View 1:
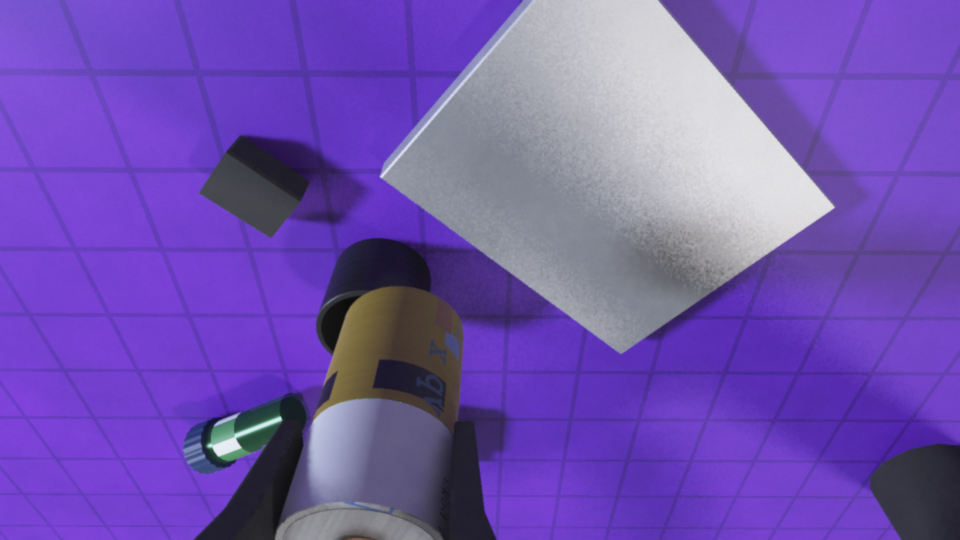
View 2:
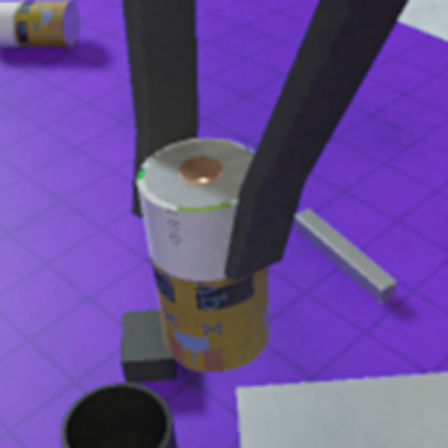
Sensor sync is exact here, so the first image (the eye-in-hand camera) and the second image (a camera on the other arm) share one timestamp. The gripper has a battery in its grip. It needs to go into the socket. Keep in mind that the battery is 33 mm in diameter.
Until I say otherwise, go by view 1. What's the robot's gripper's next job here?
Move the battery 10.2 mm left and 36.2 mm away from the camera. Then slide it straight in.

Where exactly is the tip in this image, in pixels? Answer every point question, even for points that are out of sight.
(404, 332)

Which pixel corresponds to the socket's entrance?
(370, 333)

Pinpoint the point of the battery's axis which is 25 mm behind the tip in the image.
(390, 403)

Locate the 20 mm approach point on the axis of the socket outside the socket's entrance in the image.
(361, 374)

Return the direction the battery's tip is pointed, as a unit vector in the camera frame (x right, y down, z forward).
[0.03, -0.60, 0.80]

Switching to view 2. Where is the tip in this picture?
(217, 333)

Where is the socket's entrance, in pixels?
(115, 426)

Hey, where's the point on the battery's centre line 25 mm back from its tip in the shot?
(211, 273)

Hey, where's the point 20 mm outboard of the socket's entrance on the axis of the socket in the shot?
(106, 390)

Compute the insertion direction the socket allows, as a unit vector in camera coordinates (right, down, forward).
[0.06, 0.65, 0.76]

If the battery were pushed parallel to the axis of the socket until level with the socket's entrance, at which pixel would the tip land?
(222, 400)

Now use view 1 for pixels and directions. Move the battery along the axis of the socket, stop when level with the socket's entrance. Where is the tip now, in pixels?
(415, 259)
